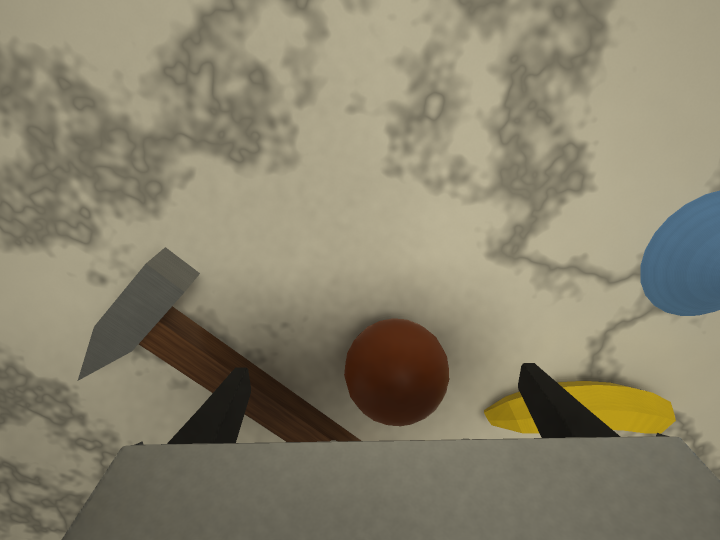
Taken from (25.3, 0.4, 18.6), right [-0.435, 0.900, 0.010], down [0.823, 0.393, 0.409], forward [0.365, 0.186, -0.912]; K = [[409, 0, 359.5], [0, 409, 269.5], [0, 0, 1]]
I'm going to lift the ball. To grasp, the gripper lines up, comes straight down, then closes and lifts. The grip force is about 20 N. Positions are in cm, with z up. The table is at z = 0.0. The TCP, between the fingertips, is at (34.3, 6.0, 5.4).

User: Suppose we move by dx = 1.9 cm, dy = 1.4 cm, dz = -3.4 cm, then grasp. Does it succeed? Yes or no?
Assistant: Yes
